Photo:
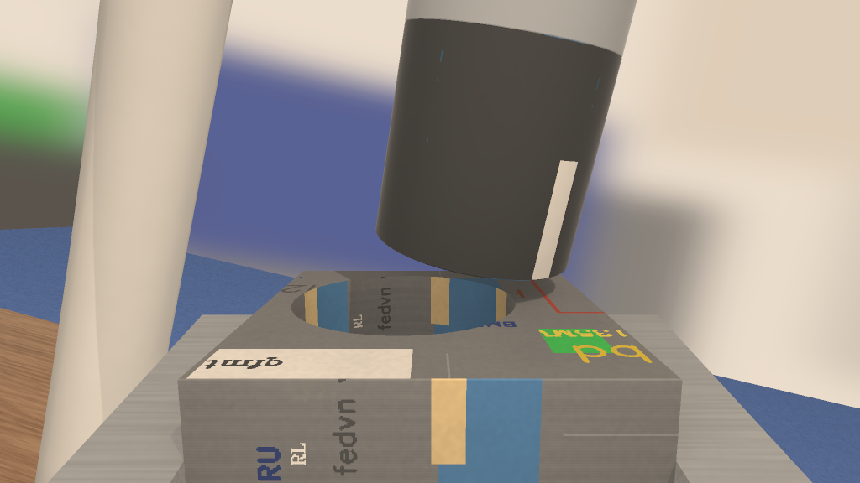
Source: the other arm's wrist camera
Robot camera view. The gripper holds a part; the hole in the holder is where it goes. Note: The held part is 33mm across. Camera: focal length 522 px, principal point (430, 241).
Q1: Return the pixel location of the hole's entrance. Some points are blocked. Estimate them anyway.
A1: (404, 299)

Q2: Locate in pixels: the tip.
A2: (470, 244)

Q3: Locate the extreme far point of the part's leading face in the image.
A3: (468, 220)

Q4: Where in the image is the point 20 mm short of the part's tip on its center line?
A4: (494, 127)

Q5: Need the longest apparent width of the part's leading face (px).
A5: 194 px

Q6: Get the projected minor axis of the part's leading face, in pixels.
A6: 56 px

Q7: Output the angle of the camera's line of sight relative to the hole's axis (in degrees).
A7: 75°

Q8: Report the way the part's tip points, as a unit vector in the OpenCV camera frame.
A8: [-0.17, 0.94, 0.29]

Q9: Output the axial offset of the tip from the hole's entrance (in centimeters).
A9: 0.70 cm

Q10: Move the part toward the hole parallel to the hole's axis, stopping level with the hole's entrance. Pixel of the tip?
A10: (470, 283)

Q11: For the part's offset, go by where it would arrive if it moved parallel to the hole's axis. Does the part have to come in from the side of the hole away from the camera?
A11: Yes

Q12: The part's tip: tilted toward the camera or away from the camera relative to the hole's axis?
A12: Away

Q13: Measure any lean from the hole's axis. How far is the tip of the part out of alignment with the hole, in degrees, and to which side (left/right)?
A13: 10 degrees, left

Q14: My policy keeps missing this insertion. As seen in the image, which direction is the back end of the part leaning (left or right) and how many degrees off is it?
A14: Right, 10 degrees

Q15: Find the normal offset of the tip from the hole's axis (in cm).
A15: 1.52 cm
